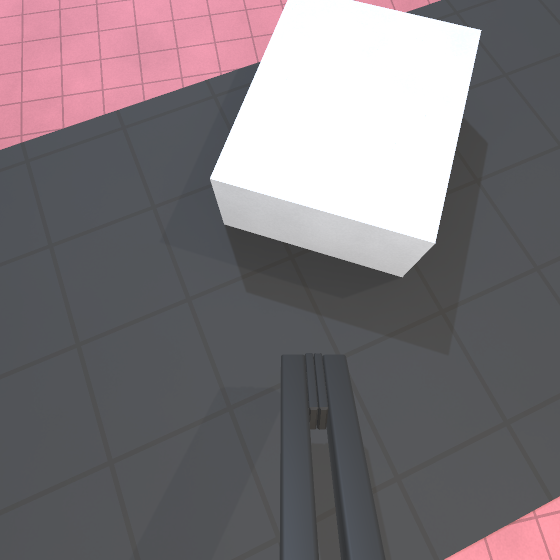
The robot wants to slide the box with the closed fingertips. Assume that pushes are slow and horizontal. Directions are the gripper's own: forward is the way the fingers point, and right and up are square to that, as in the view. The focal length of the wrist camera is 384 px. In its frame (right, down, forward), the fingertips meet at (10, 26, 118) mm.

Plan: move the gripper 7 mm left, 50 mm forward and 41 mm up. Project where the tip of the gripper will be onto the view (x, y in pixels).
(290, 179)

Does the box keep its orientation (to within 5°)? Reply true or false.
false

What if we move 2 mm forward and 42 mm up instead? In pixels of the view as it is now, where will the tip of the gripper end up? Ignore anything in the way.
(320, 236)

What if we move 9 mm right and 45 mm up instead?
(357, 229)

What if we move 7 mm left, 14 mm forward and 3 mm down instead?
(289, 340)

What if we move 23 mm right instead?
(387, 363)
